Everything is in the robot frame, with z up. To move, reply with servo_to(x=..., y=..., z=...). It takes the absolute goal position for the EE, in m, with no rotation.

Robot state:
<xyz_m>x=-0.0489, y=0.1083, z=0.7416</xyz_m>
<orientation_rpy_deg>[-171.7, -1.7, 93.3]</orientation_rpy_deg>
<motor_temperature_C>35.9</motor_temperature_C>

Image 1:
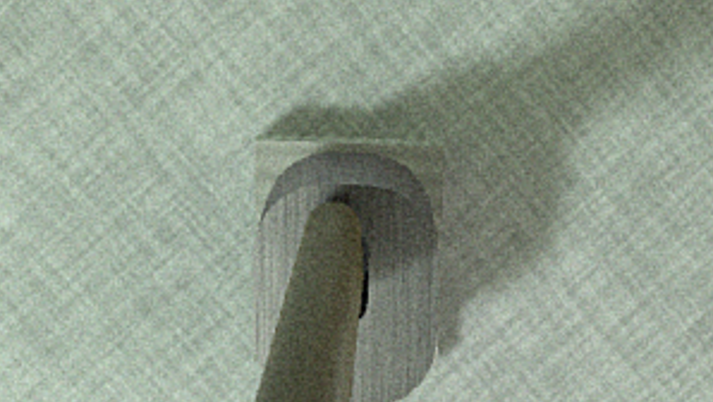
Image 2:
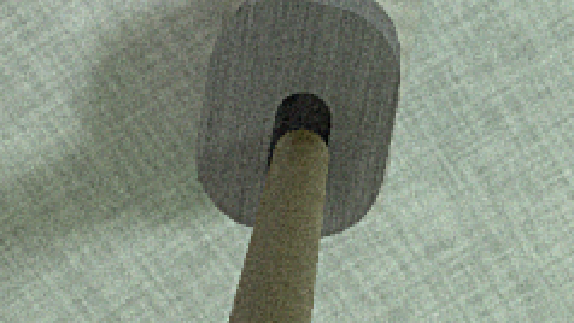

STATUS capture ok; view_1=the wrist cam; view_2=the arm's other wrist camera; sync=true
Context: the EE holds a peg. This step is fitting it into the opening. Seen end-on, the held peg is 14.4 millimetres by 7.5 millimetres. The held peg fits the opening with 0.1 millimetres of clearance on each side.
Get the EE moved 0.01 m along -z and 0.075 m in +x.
servo_to(x=0.0261, y=0.1083, z=0.7316)
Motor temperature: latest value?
35.9 C
